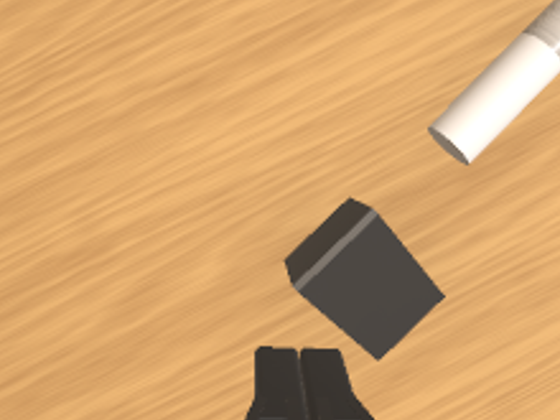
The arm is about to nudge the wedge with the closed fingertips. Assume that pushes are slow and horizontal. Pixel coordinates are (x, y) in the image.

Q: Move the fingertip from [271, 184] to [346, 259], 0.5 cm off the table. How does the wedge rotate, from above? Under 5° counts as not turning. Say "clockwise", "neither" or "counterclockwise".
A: neither
